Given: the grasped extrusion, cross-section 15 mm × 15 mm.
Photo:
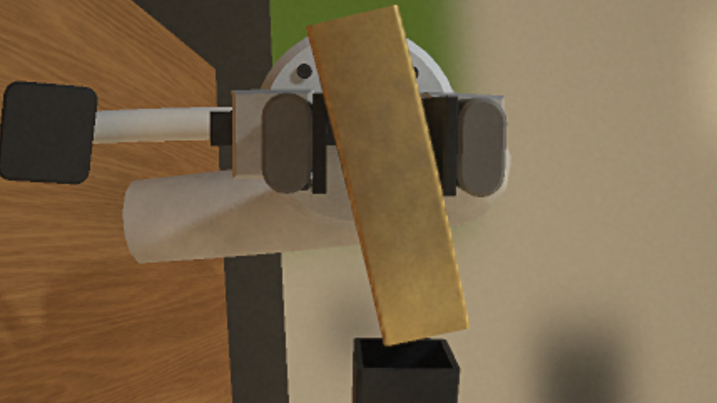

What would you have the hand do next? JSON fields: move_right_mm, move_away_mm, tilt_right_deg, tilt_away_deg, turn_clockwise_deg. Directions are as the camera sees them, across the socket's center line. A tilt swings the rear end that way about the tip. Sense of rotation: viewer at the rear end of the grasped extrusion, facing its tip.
{"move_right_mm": -3.4, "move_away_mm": -0.2, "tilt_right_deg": 14, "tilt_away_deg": 2, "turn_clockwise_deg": -4}
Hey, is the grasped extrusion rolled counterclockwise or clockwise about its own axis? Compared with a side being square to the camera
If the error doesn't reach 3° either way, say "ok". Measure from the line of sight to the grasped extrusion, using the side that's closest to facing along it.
ok
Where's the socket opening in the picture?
(404, 353)
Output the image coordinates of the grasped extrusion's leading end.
(424, 323)
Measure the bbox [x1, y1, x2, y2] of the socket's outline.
[359, 339, 453, 368]
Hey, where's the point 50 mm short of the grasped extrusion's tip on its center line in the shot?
(359, 44)
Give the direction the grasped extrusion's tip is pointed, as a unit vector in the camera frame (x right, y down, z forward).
[0.24, 0.93, 0.29]
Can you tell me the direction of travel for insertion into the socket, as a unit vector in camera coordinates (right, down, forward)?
[0.00, 0.95, 0.30]
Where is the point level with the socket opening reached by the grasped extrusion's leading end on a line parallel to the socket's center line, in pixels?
(422, 353)
